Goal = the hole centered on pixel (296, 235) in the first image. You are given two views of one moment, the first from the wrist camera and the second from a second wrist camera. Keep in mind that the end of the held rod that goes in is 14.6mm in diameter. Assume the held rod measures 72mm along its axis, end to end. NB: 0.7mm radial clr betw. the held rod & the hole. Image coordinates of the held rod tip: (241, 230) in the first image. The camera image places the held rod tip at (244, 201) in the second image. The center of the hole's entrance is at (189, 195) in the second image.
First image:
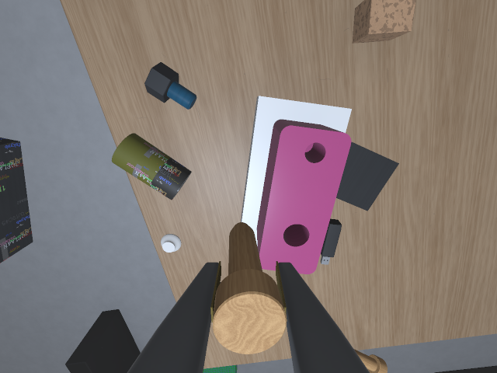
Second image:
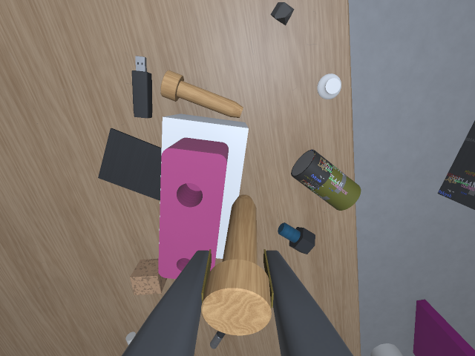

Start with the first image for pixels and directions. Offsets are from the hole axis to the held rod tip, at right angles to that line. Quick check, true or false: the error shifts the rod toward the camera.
True

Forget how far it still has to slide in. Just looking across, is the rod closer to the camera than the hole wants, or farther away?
closer

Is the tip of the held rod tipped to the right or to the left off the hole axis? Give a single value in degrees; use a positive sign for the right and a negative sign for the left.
-5.4

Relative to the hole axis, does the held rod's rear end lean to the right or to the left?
right

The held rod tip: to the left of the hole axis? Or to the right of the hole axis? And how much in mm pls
32.7 mm left

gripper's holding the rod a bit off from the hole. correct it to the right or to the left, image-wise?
to the right

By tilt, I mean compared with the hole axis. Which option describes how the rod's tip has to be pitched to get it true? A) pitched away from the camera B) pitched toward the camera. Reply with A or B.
B

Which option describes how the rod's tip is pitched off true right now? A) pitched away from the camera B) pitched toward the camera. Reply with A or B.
A
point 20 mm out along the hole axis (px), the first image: (302, 255)
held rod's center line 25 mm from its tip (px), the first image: (243, 250)
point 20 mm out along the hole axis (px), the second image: (182, 209)
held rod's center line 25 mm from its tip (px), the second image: (242, 226)
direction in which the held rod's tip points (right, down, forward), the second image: [0.07, -0.42, 0.91]
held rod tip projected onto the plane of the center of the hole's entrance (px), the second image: (244, 201)
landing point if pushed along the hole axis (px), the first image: (241, 229)
